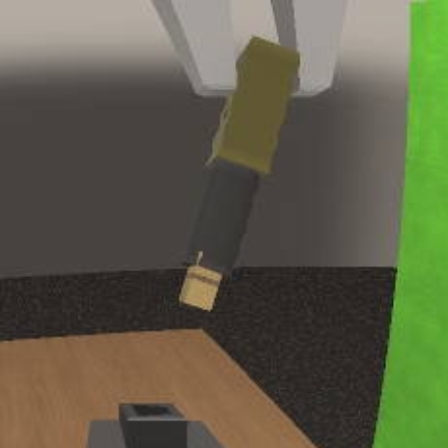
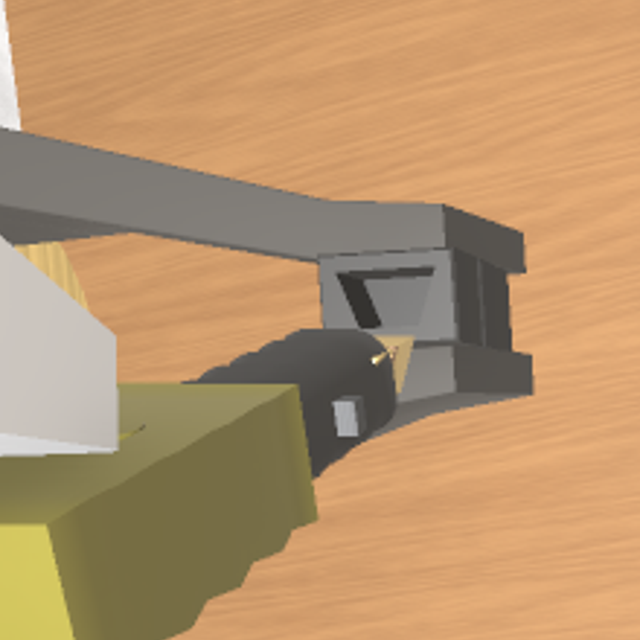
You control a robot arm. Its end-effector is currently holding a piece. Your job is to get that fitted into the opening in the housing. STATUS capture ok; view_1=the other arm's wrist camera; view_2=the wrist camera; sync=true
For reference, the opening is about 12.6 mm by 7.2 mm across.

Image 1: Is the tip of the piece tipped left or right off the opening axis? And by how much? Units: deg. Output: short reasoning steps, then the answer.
Tip at (194, 306)
50 mm back along its center line: (259, 88)
If it were straight, that would be at (195, 74)
The difference has a component of 64.8 px right
At about 4.7 px/mm, that's 64.8 / 4.7 = 13.8 mm
Its rear end leans asin(13.8 / 50) = 16° that way, so its tip points left
Final answer: left, 16°
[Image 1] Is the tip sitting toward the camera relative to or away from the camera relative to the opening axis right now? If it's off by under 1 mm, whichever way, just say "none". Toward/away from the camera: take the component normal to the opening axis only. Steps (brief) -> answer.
Image 1: tip at (194, 306), opening at (151, 410)
Image 2: tip at (367, 363), opening at (387, 298)
Let g be the gap along the axis, d the offset away from image 1's camera, and s the offset to the right in image 1
s ≈ 8.4 mm
In image 1 it looks 22.3 mm out along the axis: 0.98 g + 0.18 d - 0.01 s = 22.3
In image 2 it looks 0.3 mm out along the axis: 0.4 g - 0.91 d - 0.13 s = 0.3
Solving: g = 21.4 mm, d = 7.9 mm
Final answer: away
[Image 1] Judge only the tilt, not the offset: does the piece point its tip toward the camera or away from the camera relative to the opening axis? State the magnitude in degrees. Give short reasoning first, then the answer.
If it were straight, the piece would be seen about 88° from end-on
It's seen about 91° from end-on
Its rear end leans 91 - 88 = 3° away from the camera, so its tip points toward the camera
Final answer: toward, 3°
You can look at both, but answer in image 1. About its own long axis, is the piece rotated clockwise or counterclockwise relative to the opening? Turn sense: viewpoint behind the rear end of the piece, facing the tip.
clockwise
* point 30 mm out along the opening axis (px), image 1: (154, 262)
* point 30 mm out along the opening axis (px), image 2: (258, 263)
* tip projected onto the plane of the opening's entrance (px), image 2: (441, 372)
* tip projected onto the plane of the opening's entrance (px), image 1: (191, 405)
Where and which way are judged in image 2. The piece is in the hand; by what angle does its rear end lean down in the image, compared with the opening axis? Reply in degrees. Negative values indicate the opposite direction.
16
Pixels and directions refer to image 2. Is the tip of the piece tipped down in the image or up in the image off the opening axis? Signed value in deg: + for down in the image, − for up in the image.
-16
